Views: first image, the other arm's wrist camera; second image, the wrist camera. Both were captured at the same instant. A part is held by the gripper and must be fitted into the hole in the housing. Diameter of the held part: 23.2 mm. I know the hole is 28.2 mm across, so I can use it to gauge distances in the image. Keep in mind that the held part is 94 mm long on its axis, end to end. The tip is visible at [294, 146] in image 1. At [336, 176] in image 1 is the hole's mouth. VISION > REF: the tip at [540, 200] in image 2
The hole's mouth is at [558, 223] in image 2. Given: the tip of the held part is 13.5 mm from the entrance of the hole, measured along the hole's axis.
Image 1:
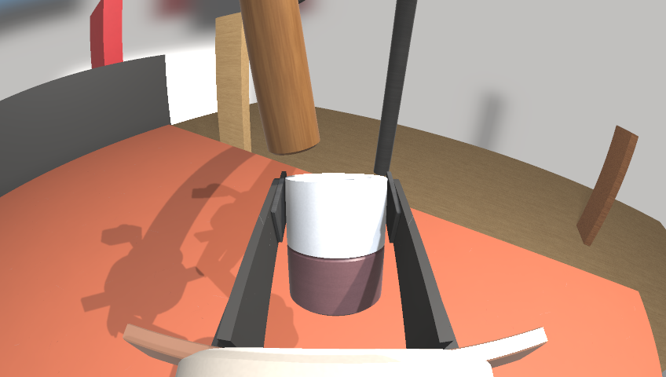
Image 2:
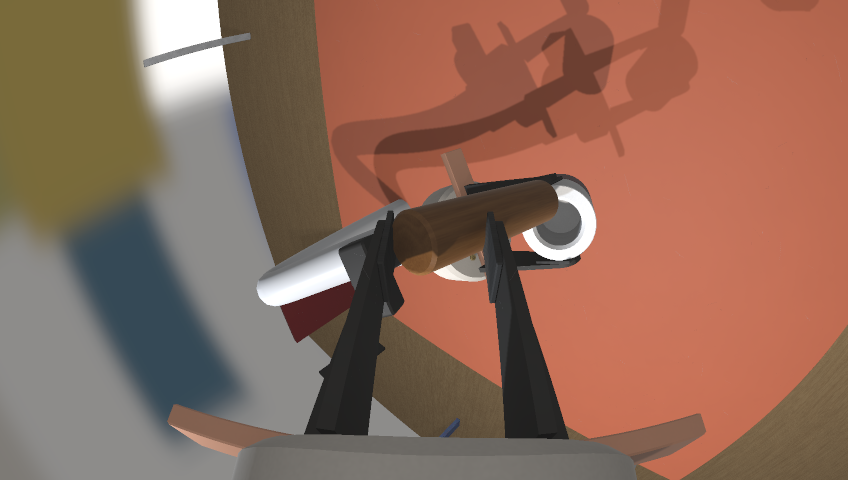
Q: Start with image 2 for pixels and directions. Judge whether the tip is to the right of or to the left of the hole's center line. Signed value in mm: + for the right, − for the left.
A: -11.2
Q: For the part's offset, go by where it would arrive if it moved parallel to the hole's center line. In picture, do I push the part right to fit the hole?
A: Yes
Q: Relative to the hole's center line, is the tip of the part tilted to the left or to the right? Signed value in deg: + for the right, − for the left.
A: 22
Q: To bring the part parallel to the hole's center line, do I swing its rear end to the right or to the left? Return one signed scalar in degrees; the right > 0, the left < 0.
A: 22
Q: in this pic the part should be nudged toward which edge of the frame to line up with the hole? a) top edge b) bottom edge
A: b
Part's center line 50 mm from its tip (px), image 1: [273, 31]
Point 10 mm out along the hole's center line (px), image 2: [557, 228]
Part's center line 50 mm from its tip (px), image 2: [487, 218]
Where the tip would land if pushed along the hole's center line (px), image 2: [542, 196]
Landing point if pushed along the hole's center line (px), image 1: [294, 177]
